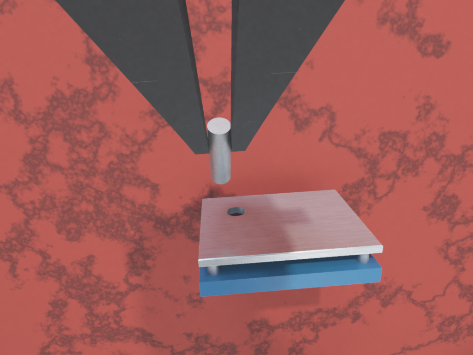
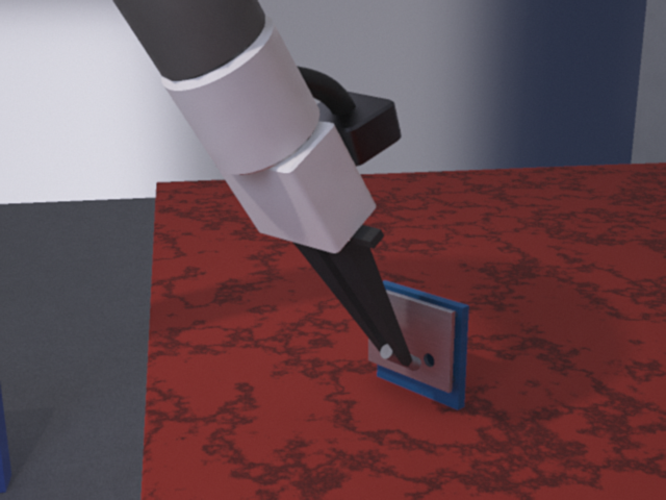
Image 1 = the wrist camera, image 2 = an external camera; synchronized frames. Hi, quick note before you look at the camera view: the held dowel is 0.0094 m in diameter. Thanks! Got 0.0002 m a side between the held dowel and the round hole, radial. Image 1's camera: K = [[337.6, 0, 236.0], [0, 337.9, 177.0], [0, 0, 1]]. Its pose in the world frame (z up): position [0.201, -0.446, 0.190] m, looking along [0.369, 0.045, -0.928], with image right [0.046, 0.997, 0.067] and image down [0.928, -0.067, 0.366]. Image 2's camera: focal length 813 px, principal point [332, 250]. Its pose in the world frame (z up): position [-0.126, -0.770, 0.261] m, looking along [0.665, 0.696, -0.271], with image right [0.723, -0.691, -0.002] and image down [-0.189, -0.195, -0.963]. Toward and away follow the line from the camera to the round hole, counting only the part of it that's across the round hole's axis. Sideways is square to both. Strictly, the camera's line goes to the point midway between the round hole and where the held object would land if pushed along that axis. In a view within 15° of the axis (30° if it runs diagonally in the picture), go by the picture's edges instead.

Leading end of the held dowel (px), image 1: [220, 176]
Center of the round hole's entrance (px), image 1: [235, 211]
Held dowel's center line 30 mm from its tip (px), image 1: [219, 130]
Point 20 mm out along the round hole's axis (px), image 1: [234, 175]
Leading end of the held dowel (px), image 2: [415, 364]
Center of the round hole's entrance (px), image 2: [429, 360]
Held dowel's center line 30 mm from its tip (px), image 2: [388, 352]
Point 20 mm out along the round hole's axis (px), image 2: [409, 368]
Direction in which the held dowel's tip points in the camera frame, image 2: [0.63, 0.34, 0.69]
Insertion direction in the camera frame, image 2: [0.72, -0.19, 0.66]
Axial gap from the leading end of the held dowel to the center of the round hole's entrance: 22.3 mm
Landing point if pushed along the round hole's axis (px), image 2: [436, 354]
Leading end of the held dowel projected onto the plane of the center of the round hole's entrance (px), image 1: [223, 217]
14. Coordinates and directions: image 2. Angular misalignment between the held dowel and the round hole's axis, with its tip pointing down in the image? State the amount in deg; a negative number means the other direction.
26
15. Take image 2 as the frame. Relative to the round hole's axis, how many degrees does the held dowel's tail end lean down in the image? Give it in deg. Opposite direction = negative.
-26
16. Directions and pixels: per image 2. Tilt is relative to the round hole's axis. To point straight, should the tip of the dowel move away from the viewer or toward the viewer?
toward
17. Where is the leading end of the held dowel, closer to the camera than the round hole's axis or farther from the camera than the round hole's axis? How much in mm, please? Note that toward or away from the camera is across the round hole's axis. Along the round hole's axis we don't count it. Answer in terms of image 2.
Closer, 8.7 mm
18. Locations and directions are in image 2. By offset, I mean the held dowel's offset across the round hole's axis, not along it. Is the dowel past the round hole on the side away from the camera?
No
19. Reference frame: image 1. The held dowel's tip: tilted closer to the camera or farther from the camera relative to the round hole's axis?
Farther
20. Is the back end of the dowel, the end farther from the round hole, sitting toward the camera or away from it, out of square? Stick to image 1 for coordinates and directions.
Toward the camera
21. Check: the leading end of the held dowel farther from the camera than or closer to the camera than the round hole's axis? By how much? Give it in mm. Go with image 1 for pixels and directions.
Closer, 6.0 mm
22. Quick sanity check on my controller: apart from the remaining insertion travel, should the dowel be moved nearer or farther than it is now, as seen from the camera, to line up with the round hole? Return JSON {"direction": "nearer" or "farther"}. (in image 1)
{"direction": "farther"}
